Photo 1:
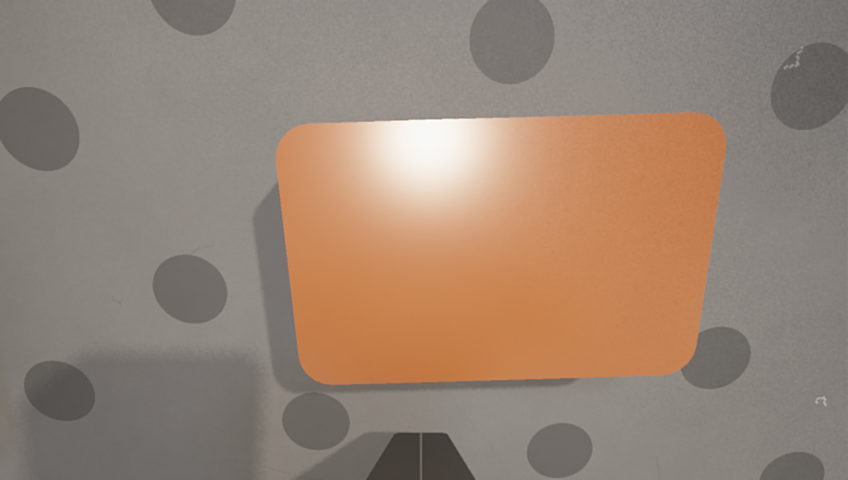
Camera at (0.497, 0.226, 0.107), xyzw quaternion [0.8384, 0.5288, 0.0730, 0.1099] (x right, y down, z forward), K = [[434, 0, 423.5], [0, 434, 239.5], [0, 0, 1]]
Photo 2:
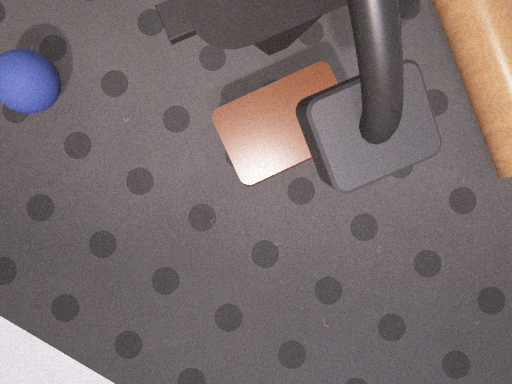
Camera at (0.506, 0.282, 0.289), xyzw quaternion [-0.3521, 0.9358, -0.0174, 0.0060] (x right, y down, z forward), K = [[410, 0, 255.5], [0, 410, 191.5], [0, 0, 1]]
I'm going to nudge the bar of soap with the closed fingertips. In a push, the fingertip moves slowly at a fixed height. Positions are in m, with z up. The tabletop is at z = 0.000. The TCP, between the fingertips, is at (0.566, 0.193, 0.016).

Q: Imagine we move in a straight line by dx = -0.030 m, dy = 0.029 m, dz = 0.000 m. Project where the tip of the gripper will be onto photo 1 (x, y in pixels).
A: (479, 291)

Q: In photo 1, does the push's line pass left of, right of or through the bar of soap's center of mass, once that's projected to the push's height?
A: Through it

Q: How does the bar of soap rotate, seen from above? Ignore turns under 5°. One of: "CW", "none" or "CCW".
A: none

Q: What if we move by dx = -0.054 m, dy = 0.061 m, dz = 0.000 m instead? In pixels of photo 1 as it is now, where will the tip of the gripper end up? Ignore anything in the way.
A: (577, 128)

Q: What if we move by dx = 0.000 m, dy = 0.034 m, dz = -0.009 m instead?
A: (536, 366)

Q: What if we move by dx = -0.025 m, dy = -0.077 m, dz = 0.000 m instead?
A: (104, 475)
